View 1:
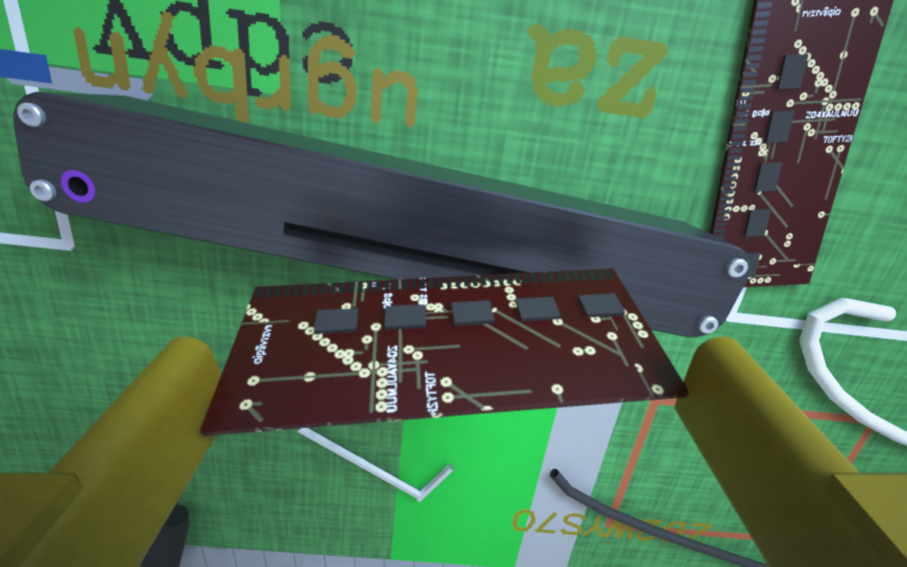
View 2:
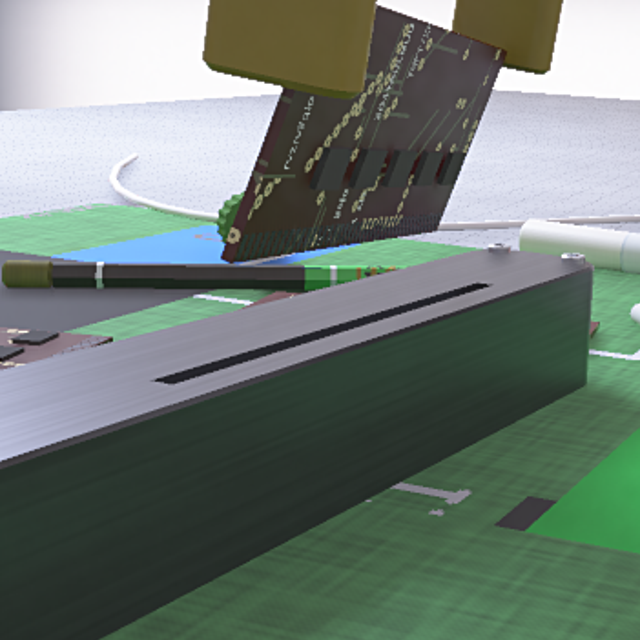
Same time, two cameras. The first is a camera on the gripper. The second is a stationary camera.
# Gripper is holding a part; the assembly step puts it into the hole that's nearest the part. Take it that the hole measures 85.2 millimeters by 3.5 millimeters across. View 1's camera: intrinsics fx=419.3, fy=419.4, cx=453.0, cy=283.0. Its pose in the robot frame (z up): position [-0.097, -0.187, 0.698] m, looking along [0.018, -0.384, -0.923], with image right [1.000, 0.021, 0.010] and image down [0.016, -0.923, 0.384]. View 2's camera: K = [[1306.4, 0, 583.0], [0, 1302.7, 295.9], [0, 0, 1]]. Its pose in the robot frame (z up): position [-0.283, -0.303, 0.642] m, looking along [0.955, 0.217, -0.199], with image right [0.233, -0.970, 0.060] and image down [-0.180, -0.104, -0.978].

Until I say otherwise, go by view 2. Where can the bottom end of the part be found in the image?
[349, 243]
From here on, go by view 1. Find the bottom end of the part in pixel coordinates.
[440, 279]
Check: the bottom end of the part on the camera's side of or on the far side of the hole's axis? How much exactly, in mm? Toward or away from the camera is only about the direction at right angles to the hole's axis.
camera's side, 0.3 mm
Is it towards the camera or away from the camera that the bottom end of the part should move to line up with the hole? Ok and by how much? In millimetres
away, 0.3 mm
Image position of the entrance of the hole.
[447, 261]
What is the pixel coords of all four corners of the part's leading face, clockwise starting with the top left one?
[264, 285], [605, 268], [603, 273], [266, 290]
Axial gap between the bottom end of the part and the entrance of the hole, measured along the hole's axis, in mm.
13.1 mm
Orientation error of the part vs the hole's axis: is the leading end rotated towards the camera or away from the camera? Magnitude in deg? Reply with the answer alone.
towards, 18 deg
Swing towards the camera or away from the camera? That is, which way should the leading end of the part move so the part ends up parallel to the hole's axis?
away
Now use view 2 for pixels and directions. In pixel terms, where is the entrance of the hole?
[353, 324]
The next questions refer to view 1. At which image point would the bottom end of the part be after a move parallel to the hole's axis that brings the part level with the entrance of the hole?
[441, 260]
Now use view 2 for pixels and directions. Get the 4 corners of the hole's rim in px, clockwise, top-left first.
[151, 380], [476, 282], [493, 285], [173, 384]
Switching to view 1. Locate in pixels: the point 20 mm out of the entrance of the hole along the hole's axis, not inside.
[447, 292]
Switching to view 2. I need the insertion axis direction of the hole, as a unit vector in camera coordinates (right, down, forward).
[-0.06, 0.98, 0.20]
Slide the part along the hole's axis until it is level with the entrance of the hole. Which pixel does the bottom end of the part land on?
[347, 325]
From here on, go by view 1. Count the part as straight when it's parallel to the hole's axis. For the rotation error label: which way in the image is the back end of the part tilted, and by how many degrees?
Right, 6°
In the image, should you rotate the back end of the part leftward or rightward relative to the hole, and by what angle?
Leftward, 6°
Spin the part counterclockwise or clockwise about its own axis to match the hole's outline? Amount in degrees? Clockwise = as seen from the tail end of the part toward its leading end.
clockwise, 12 deg
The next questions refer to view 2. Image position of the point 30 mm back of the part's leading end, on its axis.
[420, 59]
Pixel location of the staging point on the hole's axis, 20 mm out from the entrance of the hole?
[357, 197]
